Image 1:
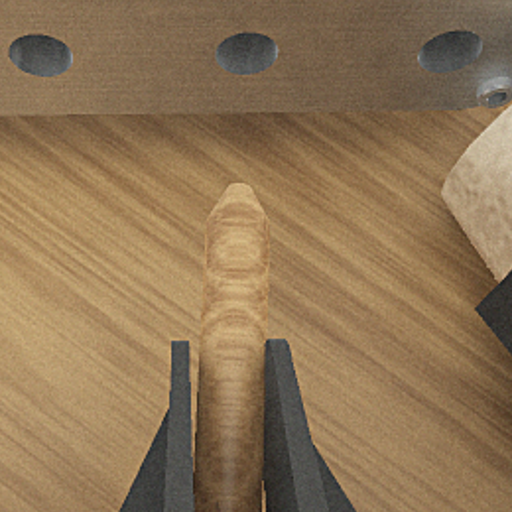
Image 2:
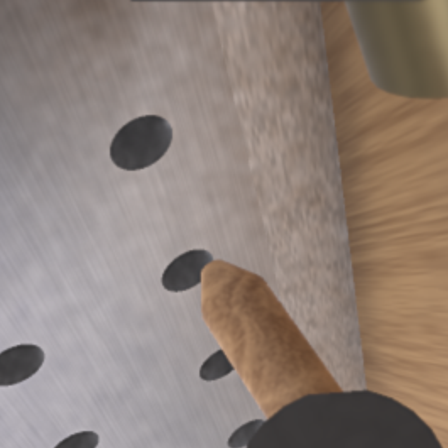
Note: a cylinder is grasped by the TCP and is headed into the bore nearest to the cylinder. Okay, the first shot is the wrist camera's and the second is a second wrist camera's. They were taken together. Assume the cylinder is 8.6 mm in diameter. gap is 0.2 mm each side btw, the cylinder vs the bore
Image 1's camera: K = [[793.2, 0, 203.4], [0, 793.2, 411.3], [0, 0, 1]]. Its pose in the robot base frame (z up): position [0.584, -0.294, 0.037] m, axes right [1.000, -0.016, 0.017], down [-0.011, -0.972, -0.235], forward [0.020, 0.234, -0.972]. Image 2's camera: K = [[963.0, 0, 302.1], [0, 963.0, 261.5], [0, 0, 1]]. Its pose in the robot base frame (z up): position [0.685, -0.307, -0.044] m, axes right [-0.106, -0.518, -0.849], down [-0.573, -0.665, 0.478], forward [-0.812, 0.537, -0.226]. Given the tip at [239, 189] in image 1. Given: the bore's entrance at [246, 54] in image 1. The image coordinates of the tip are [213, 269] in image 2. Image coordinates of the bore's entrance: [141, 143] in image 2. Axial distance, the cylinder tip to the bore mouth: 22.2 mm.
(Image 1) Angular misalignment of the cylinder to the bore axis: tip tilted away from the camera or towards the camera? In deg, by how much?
Away, 1 deg
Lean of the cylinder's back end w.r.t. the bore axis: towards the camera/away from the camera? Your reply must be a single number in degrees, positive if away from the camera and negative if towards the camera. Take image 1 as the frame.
-1
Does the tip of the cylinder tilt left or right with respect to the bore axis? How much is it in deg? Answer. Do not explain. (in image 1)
Right, 4 deg
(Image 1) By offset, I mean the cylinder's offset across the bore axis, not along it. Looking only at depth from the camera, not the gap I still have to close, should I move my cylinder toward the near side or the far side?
Toward the far side.
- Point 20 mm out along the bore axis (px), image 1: [251, 179]
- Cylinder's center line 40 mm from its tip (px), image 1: [227, 481]
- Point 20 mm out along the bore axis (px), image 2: [212, 241]
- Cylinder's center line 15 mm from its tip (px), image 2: [276, 362]
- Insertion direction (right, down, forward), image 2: [-0.52, -0.66, 0.54]
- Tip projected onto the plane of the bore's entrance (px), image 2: [135, 158]
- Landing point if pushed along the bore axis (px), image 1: [233, 47]
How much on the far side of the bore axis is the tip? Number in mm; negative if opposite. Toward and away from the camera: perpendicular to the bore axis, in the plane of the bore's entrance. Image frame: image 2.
1.6
